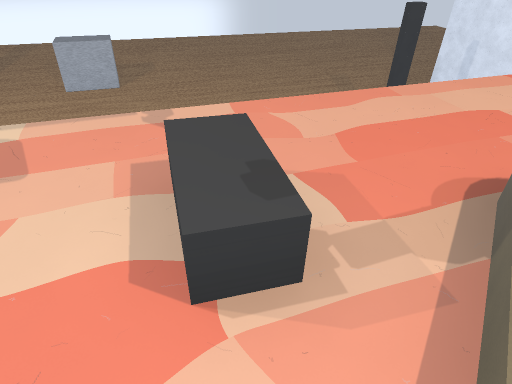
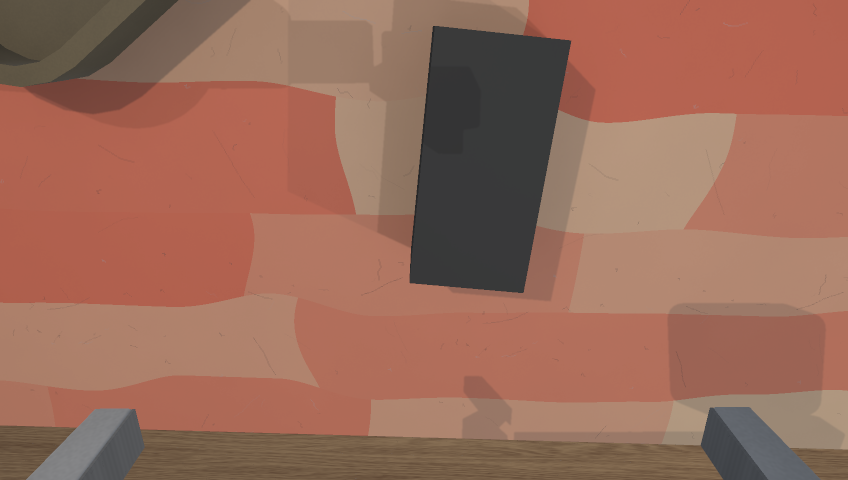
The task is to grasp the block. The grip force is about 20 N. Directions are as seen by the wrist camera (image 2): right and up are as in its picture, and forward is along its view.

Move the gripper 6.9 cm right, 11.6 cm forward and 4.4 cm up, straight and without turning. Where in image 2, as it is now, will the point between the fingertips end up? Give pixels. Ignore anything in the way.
(593, 220)

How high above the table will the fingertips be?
2.9 cm

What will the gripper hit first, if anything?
The block

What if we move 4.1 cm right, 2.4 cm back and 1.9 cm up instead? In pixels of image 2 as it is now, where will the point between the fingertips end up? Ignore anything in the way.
(704, 355)

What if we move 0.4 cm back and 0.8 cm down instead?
(422, 478)

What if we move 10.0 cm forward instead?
(423, 334)

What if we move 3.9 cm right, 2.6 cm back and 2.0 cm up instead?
(696, 353)
